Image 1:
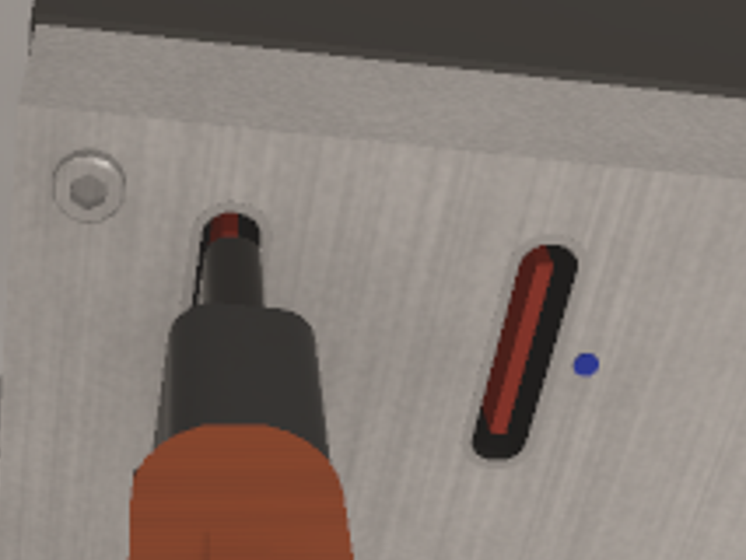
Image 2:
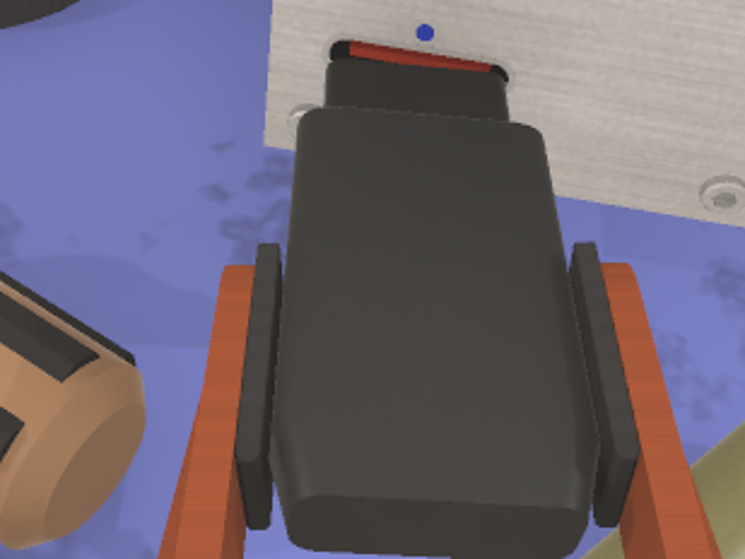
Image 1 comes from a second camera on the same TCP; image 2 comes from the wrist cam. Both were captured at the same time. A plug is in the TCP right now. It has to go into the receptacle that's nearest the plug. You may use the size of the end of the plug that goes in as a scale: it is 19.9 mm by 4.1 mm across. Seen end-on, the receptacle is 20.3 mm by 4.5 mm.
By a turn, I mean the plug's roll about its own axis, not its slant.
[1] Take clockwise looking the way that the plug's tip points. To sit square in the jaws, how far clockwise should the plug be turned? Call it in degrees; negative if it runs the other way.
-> -7

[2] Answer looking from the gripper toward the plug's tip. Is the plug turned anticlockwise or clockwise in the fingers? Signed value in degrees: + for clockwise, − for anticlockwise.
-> +7

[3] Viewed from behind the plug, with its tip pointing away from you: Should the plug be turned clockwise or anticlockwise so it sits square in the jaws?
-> Anticlockwise

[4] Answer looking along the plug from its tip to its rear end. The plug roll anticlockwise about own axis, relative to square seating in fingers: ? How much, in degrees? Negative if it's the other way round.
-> +7

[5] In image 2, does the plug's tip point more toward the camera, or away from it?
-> Away
